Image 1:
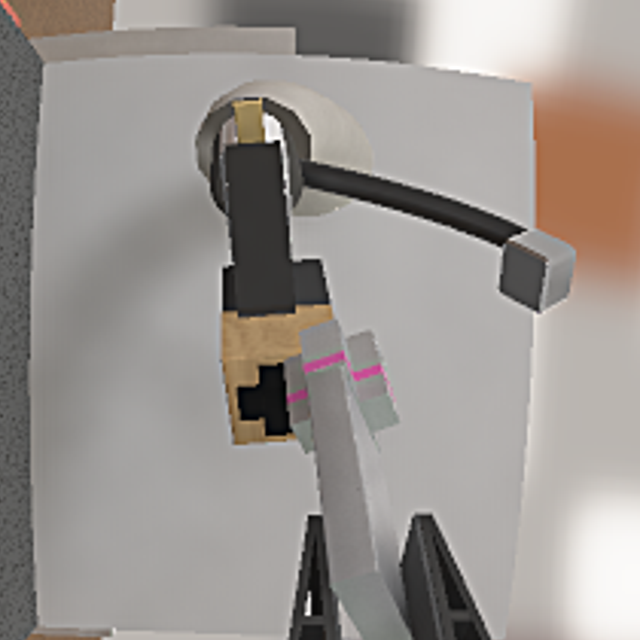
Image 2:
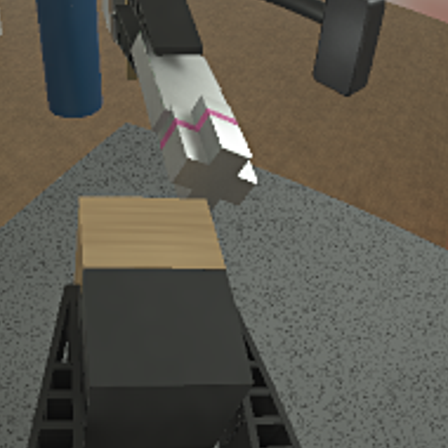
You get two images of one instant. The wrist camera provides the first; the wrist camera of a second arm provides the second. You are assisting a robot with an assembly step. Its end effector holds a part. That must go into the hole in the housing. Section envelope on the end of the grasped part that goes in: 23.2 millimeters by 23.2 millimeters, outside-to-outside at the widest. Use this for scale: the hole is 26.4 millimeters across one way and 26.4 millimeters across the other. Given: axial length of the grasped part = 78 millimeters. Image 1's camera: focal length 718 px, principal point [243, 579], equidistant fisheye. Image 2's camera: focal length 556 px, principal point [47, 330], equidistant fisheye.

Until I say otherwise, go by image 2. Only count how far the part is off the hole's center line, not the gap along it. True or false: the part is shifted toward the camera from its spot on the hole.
True

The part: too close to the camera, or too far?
Too close
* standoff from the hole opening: 1.04 cm
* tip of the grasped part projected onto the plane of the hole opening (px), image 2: [223, 208]
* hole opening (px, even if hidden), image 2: [136, 241]
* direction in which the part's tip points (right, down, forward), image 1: [-0.02, -0.80, 0.60]
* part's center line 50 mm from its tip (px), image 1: [359, 502]

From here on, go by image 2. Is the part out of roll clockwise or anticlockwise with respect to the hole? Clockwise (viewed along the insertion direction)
anticlockwise
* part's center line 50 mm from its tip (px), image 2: [182, 90]
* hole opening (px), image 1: [284, 400]
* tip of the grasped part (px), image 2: [215, 182]
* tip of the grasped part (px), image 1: [333, 357]

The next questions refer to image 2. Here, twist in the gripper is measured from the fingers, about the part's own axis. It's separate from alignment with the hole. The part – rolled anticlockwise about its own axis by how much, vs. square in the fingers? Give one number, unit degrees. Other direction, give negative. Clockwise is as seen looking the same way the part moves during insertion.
+24
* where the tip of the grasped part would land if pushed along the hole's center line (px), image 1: [329, 334]
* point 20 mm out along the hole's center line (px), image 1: [288, 448]
